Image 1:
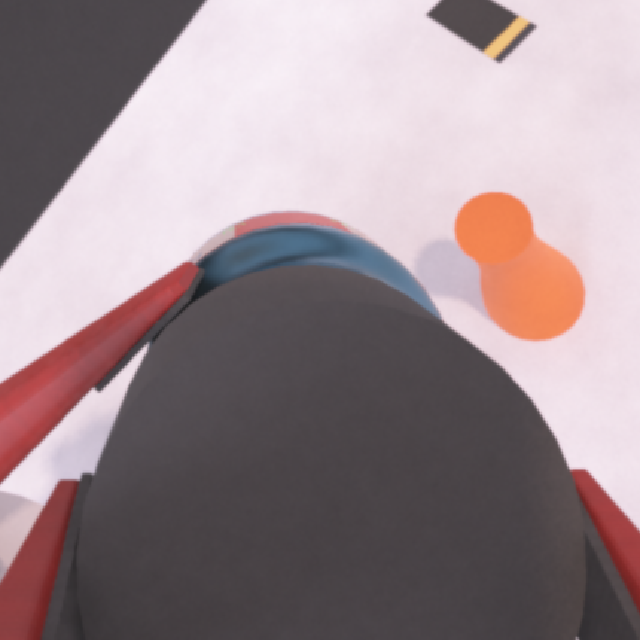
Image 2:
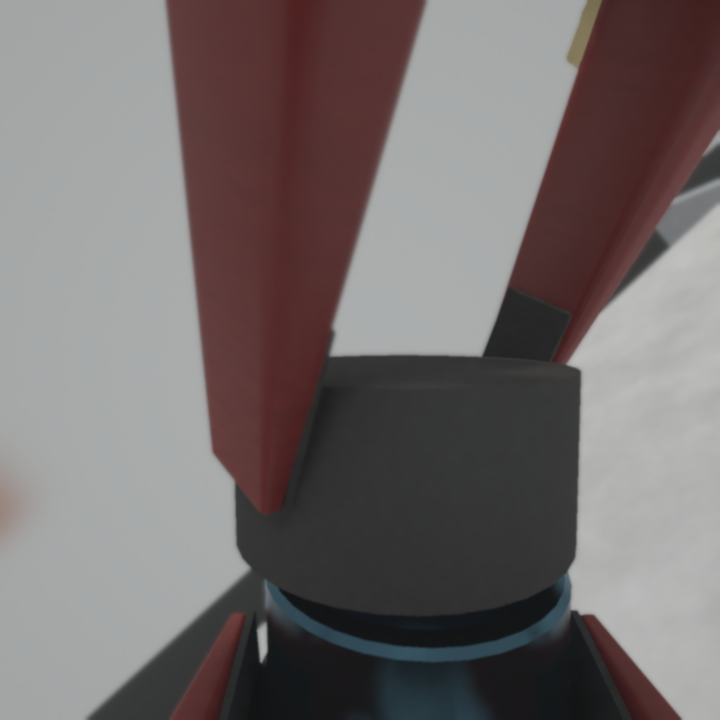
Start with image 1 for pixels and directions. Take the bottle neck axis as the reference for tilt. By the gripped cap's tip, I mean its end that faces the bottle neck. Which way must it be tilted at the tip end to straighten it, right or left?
right

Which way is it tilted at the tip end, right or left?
left

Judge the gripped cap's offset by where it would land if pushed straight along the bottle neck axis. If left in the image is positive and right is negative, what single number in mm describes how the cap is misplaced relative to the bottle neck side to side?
+2.0 mm

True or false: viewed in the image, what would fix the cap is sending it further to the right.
True

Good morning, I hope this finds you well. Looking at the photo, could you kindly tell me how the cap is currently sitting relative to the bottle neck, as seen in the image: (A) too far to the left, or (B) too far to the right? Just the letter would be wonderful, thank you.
A

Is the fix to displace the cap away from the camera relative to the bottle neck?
Yes

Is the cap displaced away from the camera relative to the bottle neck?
No

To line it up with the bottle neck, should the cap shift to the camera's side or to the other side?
the other side
